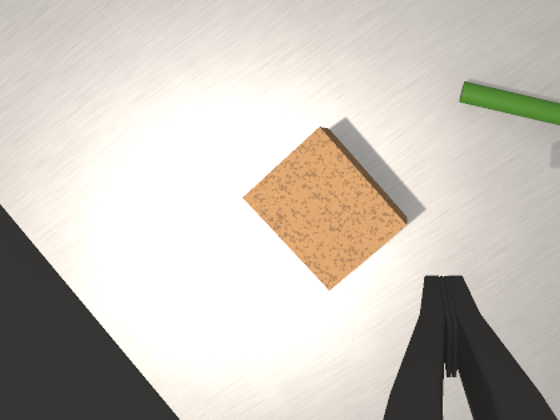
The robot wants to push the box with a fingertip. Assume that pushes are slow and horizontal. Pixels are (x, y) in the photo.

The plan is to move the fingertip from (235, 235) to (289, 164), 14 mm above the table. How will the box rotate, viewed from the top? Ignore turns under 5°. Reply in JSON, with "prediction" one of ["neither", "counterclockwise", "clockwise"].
{"prediction": "clockwise"}
